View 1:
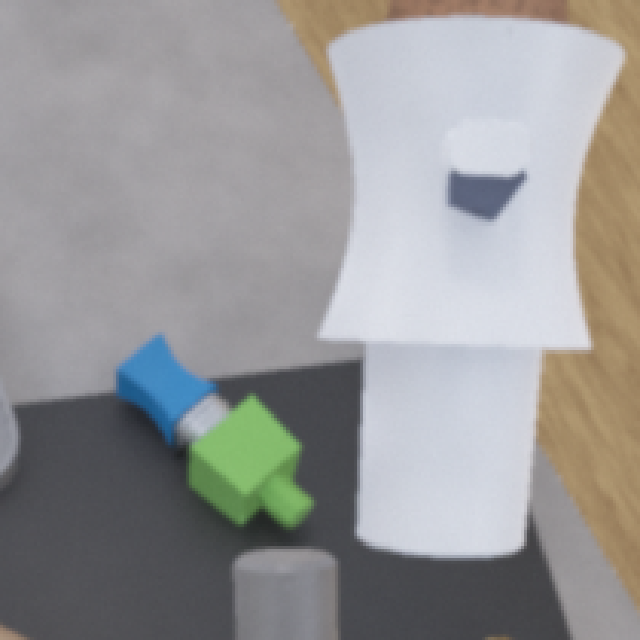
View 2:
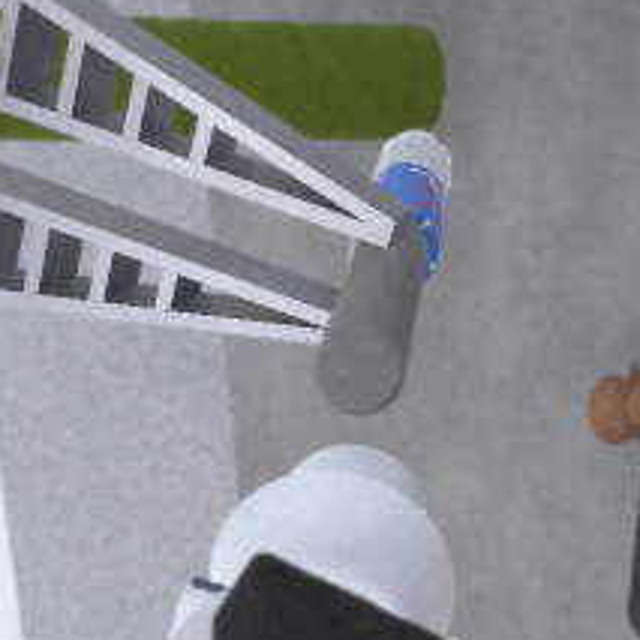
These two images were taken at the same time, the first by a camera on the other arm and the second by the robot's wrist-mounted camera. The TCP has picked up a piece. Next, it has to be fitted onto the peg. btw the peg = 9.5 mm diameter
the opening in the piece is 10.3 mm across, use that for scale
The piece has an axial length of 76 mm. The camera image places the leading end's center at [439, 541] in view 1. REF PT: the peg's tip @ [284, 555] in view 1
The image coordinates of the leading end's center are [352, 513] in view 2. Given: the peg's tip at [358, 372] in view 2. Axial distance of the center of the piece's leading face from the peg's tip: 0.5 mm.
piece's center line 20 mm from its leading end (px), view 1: [455, 316]
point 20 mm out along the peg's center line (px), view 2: [341, 436]
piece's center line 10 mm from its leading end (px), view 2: [341, 553]
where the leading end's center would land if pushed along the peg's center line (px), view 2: [353, 511]
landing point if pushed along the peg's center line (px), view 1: [439, 546]
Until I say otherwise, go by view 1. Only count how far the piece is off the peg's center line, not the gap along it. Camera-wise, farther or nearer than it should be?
Farther
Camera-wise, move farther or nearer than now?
Nearer
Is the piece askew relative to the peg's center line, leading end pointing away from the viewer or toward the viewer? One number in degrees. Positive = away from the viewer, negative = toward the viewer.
1
